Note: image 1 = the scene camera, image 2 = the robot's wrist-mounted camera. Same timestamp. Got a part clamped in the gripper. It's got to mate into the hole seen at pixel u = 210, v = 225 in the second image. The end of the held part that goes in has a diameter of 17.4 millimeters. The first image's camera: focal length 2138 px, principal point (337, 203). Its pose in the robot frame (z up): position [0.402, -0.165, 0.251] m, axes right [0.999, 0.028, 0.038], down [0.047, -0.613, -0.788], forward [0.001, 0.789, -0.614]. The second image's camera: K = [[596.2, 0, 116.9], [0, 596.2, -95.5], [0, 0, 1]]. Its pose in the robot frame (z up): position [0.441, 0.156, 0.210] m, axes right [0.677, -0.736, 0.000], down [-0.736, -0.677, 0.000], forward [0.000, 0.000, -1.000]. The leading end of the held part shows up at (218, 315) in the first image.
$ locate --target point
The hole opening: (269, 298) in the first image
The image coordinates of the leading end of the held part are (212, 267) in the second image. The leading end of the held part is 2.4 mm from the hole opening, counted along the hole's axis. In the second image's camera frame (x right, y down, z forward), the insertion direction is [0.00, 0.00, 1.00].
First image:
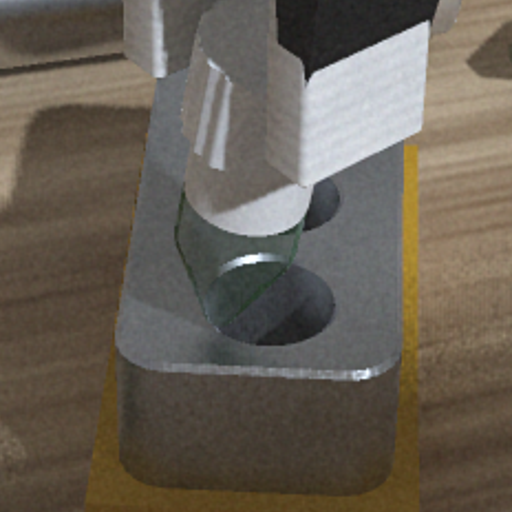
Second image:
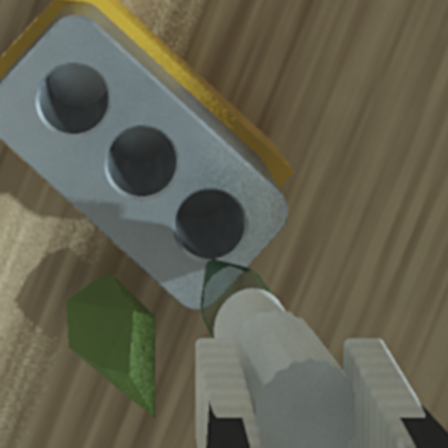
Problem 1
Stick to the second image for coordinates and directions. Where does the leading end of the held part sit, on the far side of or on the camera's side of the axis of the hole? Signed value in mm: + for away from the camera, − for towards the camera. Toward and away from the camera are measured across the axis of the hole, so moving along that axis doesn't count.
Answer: 9.7
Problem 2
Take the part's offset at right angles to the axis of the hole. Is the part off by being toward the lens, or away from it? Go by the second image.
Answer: Away from the lens, 9.7 mm.
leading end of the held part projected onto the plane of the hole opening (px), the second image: (211, 261)
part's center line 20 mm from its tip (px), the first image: (240, 218)
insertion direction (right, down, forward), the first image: [-0.04, 0.79, 0.61]
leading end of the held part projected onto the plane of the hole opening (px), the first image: (218, 327)
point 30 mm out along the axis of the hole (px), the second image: (231, 296)
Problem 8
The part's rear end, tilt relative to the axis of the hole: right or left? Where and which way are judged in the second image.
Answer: right
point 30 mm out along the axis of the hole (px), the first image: (273, 134)
